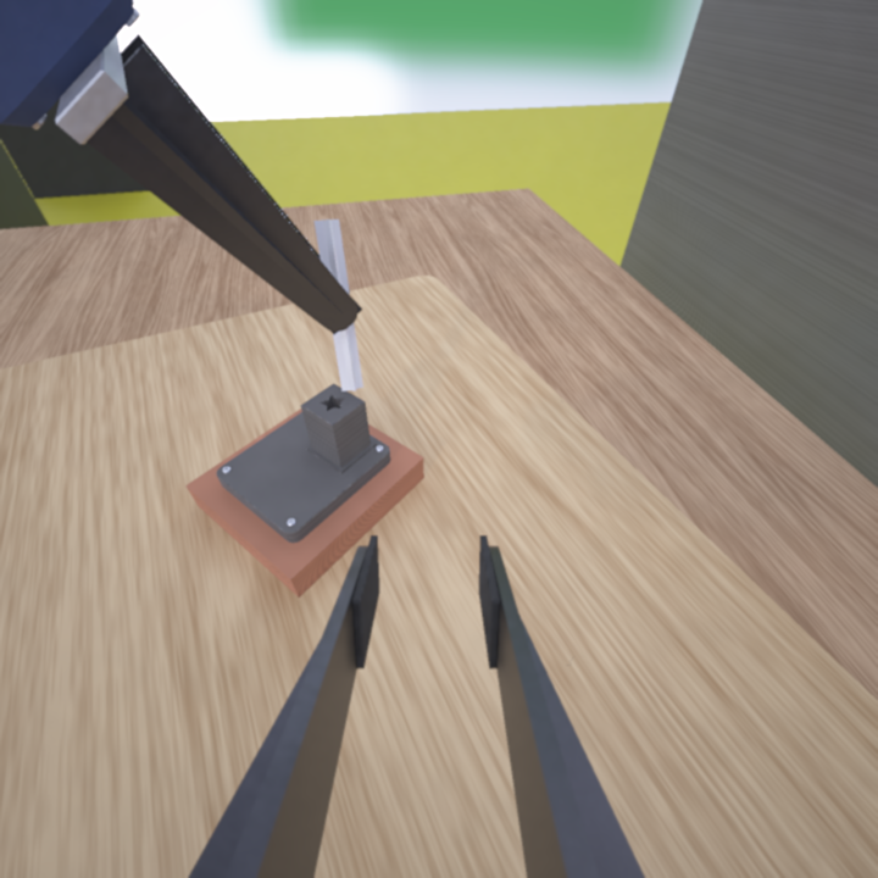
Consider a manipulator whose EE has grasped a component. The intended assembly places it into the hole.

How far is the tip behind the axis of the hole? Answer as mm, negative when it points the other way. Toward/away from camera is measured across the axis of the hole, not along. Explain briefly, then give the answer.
Tip at (351, 388), hole at (332, 402)
Gap along the axis ≈ 2.7 mm
Pushed straight in, it lands at (352, 392)
Its miss has a component of 7.6 px away from the viewer
Scale that way ≈ 1.26 px/mm
Offset = 7.6 / 1.26 = 6.0 mm
So: 6.0
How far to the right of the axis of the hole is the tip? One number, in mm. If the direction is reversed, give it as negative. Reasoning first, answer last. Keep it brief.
Tip at (351, 388), hole at (332, 402)
Gap along the axis ≈ 2.7 mm
Pushed straight in, it lands at (352, 392)
Its miss has a component of 21.2 px to the right
Scale that way ≈ 1.98 px/mm
Offset = 21.2 / 1.98 = 10.7 mm
So: 10.7
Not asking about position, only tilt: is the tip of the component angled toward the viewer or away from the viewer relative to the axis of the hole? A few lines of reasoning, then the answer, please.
If it were straight, the component would be seen about 51° from end-on
It's seen about 75° from end-on
Its back end leans 75 - 51 = 24° away from the viewer, so its tip points toward the viewer
So: toward
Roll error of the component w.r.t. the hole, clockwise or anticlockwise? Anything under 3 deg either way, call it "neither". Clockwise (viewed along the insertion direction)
clockwise
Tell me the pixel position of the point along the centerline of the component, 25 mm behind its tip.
(344, 339)
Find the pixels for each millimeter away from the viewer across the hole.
1.3
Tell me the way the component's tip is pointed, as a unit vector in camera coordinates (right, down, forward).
[0.08, 0.92, 0.39]
